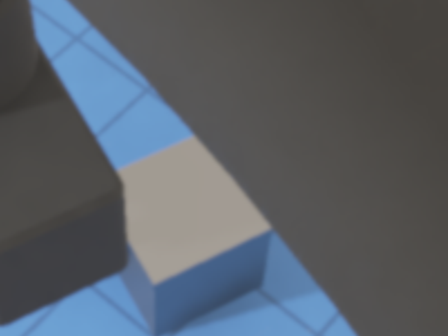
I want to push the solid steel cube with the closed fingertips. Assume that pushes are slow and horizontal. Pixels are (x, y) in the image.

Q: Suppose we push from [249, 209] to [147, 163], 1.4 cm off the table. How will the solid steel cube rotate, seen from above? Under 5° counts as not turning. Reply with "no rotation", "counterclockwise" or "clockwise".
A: counterclockwise
